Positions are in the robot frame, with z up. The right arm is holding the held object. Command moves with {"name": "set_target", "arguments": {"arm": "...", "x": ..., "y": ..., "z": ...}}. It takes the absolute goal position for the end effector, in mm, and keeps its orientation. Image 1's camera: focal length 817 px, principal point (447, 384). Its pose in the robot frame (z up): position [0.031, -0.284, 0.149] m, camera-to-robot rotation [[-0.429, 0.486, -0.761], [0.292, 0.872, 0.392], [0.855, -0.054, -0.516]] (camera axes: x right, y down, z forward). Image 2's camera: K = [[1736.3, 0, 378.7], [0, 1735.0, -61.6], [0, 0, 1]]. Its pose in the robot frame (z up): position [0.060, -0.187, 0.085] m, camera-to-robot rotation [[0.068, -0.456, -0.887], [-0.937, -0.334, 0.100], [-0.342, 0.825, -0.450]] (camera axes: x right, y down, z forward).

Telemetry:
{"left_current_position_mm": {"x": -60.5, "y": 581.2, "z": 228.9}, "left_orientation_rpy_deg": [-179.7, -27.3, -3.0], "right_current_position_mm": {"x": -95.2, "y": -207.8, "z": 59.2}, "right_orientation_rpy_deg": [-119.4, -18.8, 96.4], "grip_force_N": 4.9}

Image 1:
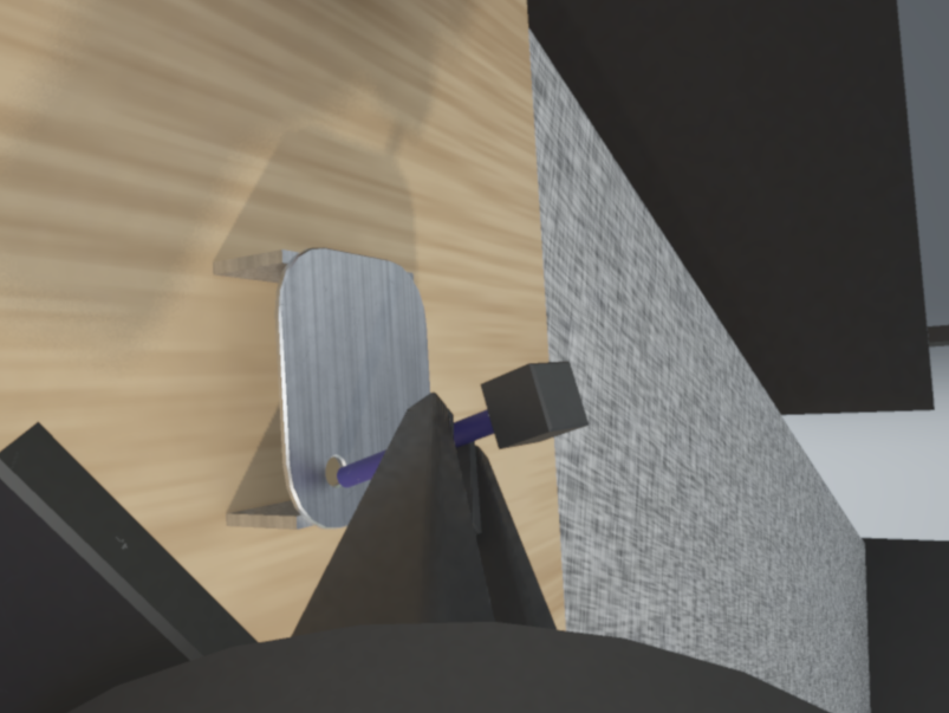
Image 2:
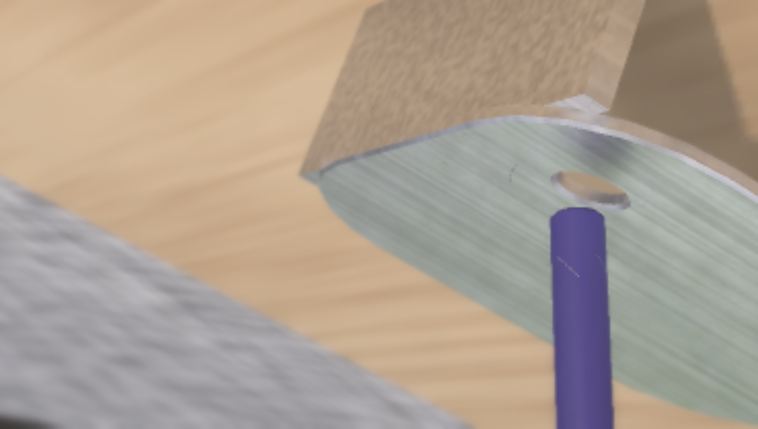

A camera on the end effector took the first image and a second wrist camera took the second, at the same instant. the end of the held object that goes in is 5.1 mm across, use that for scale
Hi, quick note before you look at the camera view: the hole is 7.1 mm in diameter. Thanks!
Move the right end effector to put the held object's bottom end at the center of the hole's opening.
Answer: {"name": "set_target", "arguments": {"arm": "right", "x": -96.9, "y": -208.4, "z": 55.8}}
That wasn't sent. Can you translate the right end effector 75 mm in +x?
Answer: {"name": "set_target", "arguments": {"arm": "right", "x": -20.2, "y": -207.8, "z": 59.2}}
